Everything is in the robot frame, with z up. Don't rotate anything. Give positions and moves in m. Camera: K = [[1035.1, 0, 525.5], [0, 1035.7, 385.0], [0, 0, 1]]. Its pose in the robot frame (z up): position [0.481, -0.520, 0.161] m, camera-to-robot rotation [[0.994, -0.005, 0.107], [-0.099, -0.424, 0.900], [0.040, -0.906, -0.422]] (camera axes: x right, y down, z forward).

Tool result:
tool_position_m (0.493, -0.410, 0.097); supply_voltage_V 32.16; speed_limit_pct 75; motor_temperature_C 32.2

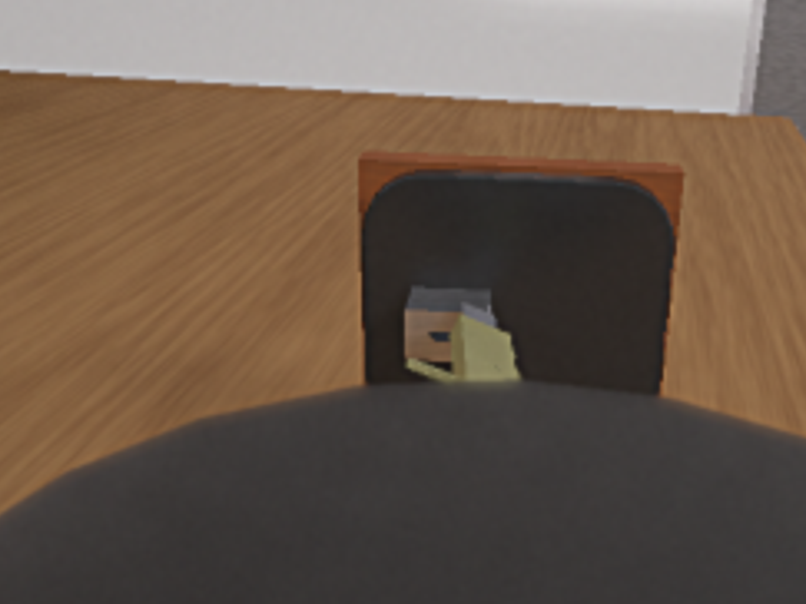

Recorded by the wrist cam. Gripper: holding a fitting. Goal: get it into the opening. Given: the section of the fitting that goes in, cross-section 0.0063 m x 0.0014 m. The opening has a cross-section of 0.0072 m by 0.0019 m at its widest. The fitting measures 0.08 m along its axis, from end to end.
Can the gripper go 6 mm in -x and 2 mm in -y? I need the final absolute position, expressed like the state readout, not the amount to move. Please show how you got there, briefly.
Now at (0.493, -0.410, 0.097)
Move by (-0.006, -0.002, 0.000)
x: 0.493 - 0.006 = 0.487
y: -0.410 - 0.002 = -0.412
z: 0.097 + 0.000 = 0.097
Answer: (0.487, -0.412, 0.097)

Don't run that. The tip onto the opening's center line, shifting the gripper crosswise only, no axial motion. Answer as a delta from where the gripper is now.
(-0.005, 0.001, -0.005)
